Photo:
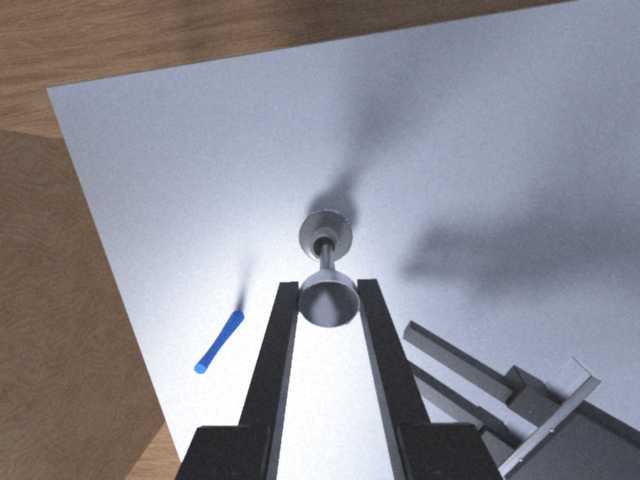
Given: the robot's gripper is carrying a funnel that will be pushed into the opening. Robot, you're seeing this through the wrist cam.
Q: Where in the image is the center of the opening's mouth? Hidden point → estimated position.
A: (324, 247)

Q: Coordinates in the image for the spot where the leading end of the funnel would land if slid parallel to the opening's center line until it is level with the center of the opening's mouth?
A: (326, 249)

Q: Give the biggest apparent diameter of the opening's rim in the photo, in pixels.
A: 22 px

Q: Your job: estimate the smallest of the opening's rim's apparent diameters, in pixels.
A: 21 px

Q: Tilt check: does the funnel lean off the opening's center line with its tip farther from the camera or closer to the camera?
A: closer

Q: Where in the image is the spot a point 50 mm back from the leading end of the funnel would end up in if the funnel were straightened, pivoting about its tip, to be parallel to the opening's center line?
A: (324, 270)

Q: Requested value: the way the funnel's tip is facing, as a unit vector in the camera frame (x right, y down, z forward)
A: [0.01, -0.43, 0.90]

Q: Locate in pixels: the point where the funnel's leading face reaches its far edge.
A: (325, 254)

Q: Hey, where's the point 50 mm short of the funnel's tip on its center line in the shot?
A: (327, 283)

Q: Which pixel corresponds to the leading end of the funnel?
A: (326, 249)

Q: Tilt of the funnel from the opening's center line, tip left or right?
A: left
